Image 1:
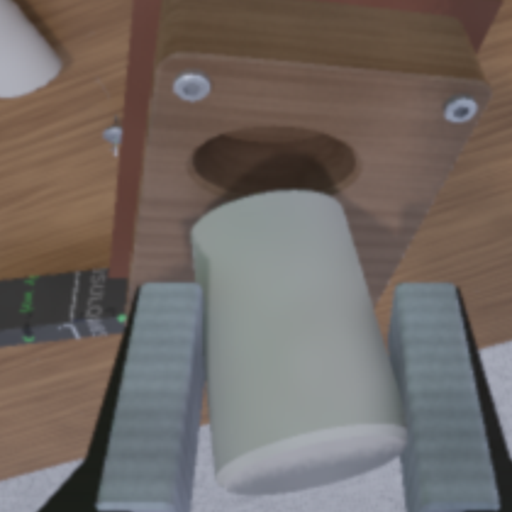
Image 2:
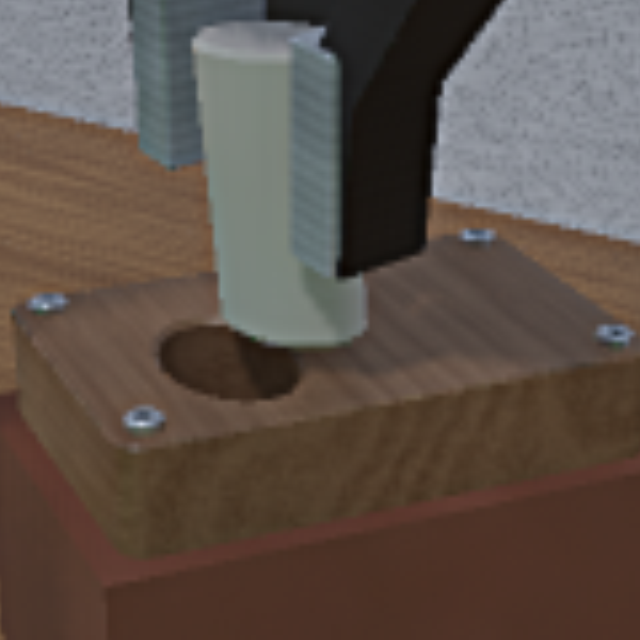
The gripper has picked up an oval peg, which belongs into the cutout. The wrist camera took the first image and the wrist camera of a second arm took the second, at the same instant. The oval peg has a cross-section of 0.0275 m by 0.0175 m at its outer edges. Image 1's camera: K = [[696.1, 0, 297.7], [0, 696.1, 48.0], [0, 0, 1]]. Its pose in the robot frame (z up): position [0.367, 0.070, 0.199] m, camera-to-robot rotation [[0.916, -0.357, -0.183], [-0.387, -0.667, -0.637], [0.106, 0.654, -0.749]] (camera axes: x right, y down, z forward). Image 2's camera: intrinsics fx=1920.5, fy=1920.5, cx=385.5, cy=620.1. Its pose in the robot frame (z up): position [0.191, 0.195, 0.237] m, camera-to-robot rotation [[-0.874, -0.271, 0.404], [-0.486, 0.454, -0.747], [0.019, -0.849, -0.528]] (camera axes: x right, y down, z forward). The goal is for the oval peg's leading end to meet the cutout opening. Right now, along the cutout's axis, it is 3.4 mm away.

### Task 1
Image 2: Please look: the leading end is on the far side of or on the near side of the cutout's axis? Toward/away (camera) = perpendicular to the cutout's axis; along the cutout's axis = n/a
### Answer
far side
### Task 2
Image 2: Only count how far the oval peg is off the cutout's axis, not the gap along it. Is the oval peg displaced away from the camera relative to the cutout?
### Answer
Yes
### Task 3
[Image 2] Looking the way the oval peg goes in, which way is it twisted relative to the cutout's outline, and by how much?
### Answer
Counterclockwise, 12.2°
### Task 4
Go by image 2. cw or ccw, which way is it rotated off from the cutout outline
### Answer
ccw
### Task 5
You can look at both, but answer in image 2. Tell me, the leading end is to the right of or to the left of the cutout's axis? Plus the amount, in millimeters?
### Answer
right, 9.5 mm
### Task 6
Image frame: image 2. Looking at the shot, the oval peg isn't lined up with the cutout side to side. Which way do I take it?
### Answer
Left
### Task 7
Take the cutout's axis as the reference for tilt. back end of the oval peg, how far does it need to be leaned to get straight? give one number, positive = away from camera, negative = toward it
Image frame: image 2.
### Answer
-3.4°
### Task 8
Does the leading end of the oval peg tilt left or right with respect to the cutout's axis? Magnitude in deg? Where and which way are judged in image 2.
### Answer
right, 4.5 deg
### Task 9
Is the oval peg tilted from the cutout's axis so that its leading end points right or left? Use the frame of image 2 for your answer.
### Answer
right
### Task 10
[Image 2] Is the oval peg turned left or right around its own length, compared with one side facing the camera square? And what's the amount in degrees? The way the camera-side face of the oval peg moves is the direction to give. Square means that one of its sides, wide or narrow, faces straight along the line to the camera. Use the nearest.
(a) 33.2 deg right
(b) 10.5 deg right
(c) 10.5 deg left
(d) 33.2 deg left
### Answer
a
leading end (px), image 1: (267, 219)
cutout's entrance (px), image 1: (276, 167)
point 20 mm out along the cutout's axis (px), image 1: (287, 270)
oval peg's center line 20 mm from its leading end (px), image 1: (288, 321)
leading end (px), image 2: (293, 323)
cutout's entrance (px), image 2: (228, 357)
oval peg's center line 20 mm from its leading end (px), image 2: (281, 189)
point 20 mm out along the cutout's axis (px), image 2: (225, 225)
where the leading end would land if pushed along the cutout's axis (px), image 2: (293, 345)
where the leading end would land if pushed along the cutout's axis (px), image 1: (266, 204)
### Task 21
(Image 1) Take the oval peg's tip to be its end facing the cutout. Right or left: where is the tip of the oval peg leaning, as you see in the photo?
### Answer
left
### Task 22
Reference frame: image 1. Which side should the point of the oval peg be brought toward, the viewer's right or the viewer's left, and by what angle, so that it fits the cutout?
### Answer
The viewer's right, 5.4°
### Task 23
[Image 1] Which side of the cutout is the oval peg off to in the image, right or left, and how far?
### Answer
Left, 2.4 mm
